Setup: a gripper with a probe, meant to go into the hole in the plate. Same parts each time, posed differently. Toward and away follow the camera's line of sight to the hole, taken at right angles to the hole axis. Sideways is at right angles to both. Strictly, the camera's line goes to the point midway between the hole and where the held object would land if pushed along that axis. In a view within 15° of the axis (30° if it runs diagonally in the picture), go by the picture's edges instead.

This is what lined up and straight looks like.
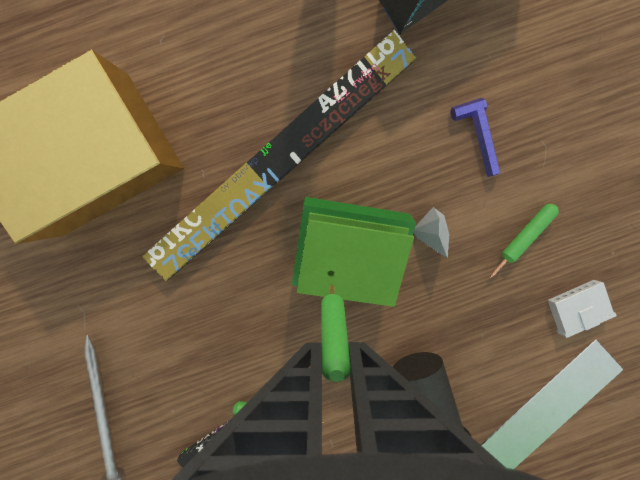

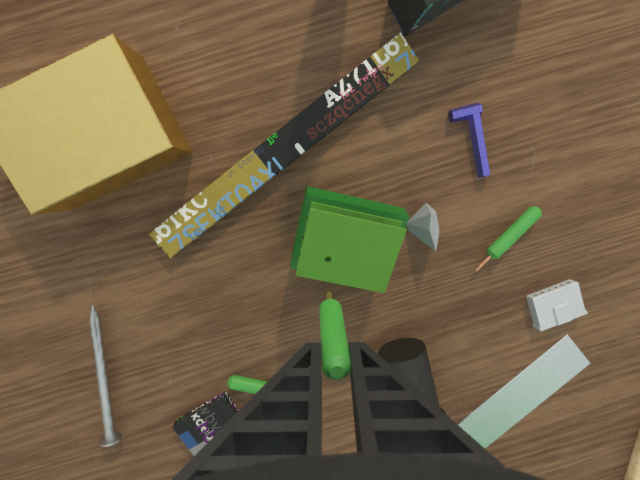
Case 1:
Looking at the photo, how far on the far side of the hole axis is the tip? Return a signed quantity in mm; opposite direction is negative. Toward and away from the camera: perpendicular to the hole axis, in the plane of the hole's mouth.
+2.9
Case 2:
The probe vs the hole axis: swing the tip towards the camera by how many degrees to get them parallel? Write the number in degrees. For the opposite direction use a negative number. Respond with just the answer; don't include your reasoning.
+7
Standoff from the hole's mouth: 21.6 mm

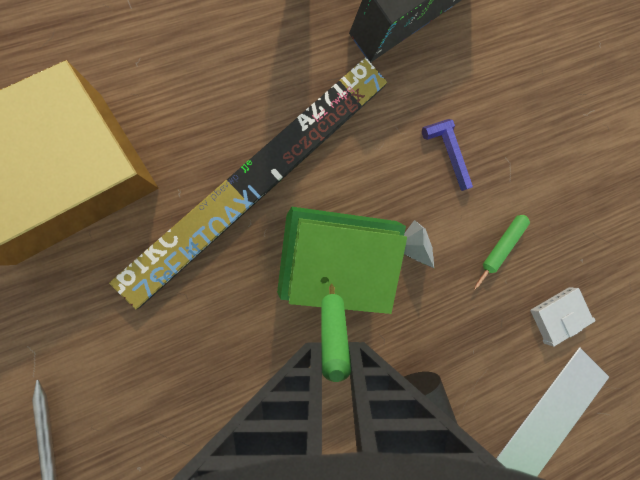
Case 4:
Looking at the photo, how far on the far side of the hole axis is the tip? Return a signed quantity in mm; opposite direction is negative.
+2.1
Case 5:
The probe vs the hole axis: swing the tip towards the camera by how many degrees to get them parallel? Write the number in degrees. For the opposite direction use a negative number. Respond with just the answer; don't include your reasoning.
-6
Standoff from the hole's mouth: 0.2 mm

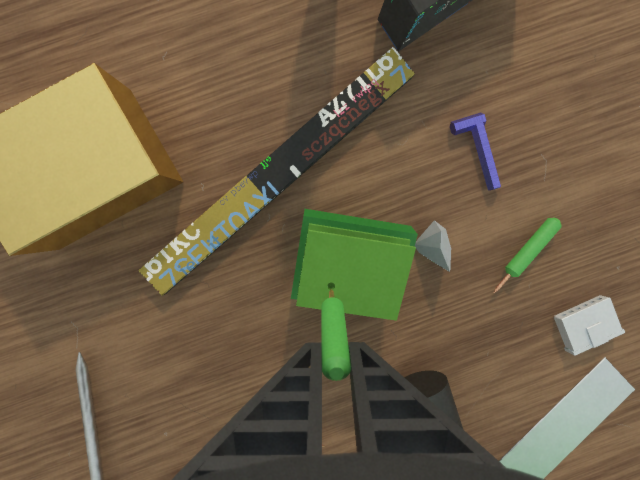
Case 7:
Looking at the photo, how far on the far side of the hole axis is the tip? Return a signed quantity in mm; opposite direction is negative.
0.0
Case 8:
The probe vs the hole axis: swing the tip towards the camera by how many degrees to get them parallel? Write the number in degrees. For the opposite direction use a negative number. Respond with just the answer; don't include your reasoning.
0
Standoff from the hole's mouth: 2.7 mm

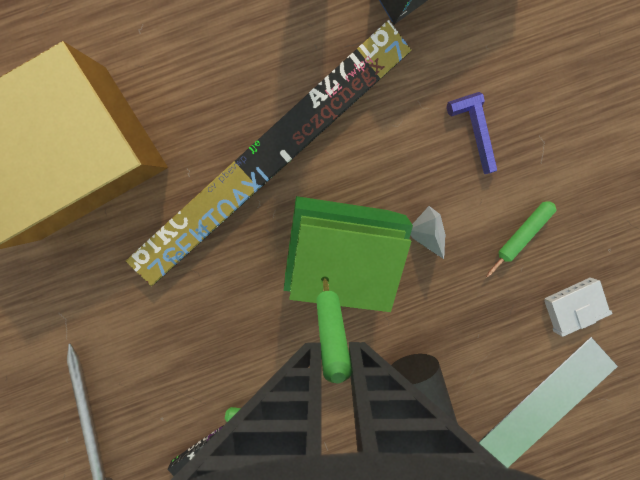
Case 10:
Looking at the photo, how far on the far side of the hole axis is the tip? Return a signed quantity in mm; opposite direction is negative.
-1.6
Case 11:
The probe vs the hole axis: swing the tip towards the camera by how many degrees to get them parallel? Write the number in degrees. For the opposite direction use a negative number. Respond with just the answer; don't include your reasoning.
-2
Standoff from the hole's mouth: 1.4 mm

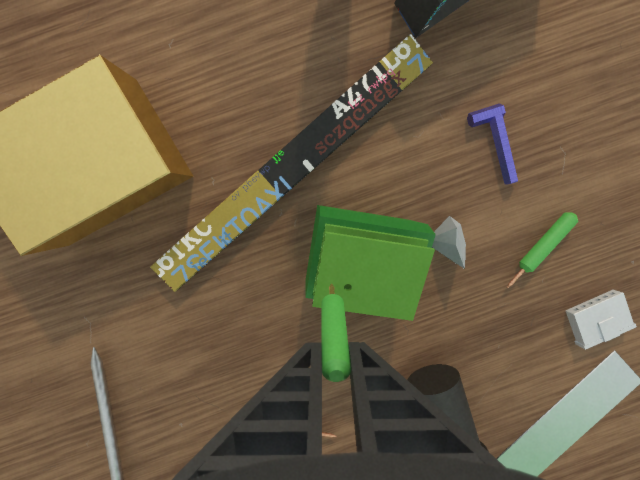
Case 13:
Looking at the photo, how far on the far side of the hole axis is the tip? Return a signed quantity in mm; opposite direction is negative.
-3.1
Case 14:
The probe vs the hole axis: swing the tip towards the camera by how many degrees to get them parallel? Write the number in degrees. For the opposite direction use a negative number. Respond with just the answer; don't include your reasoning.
0
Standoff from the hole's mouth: 1.2 mm

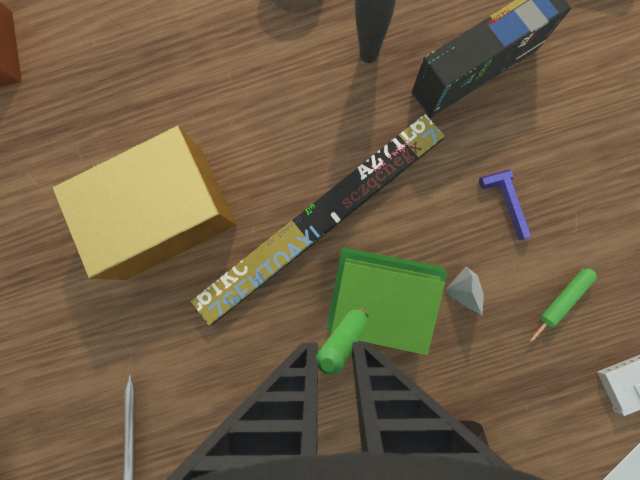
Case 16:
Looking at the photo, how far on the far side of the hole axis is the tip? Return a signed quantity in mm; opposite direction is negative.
-7.8
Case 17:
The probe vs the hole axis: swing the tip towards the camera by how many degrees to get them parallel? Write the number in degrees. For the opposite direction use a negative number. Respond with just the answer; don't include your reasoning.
0
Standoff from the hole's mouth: 11.9 mm

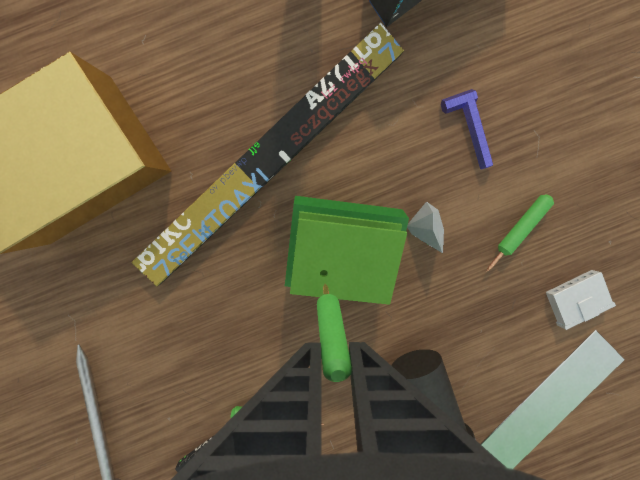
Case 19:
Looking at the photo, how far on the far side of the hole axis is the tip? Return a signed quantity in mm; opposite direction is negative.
+1.7
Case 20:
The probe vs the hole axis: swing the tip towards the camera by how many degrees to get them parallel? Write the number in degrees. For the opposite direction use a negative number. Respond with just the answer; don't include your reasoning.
0
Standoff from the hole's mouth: 5.2 mm
